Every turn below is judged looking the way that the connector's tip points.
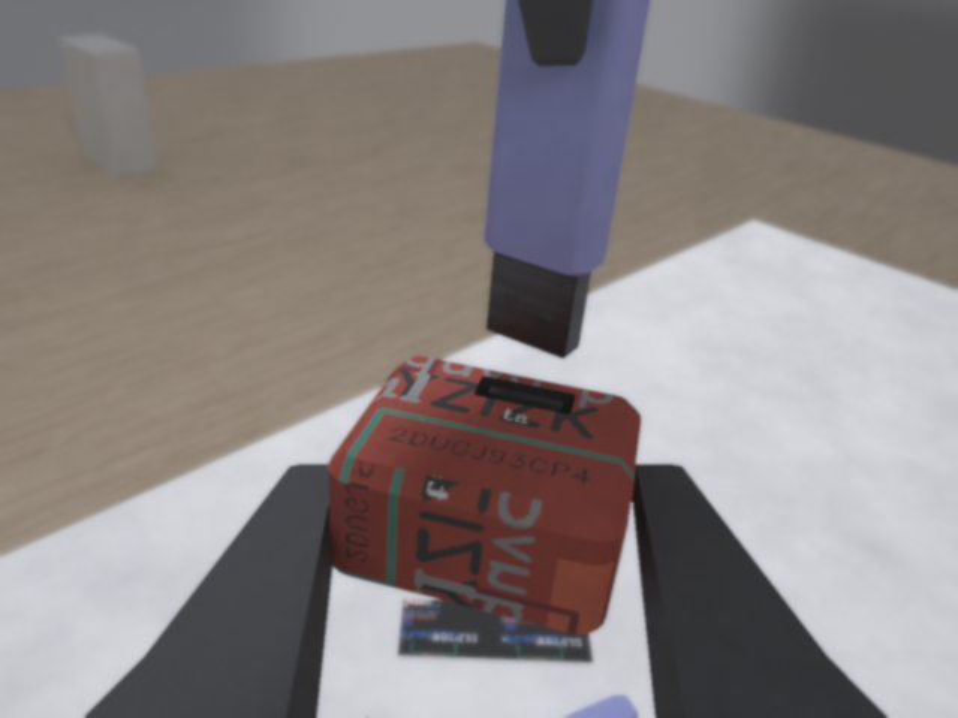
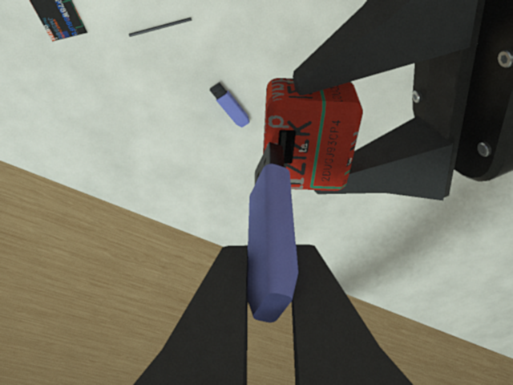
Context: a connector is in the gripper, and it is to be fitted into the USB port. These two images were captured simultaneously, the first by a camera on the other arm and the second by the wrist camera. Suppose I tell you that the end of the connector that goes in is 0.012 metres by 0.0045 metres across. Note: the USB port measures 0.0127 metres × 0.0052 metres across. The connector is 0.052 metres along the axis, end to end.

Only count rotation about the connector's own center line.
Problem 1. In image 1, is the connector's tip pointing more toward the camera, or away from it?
away
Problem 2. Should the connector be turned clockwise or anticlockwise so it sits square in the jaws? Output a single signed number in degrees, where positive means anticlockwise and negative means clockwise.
23
